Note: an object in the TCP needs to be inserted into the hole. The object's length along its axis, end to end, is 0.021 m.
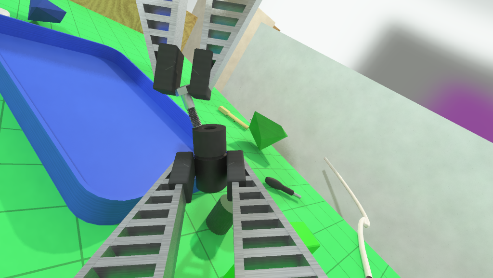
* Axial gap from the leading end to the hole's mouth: 0.8 mm
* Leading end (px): [197, 126]
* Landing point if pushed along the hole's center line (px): [197, 127]
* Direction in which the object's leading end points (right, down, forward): [0.31, 0.92, 0.23]
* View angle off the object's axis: 82°
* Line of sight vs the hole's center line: 76°
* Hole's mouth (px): [209, 127]
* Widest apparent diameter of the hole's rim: 12 px
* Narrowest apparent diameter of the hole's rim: 3 px
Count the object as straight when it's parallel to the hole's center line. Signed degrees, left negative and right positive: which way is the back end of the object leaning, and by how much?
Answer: -17°
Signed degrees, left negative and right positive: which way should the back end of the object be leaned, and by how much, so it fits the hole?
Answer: +17°
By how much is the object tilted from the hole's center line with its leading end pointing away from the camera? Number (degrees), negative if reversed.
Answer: -5
